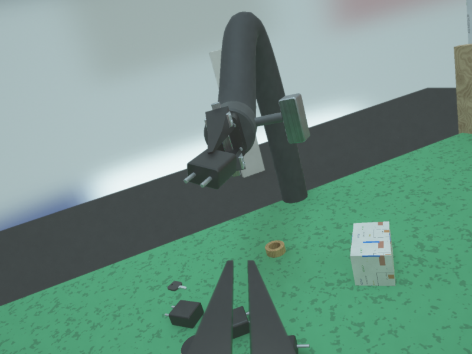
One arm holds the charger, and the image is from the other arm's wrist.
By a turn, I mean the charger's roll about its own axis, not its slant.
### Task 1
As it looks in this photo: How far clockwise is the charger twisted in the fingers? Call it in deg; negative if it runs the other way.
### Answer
19
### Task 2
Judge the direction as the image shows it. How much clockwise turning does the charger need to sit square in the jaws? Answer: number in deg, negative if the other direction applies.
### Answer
-19
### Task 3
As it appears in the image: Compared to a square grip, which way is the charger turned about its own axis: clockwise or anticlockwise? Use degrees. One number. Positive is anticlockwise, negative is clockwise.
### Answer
-19
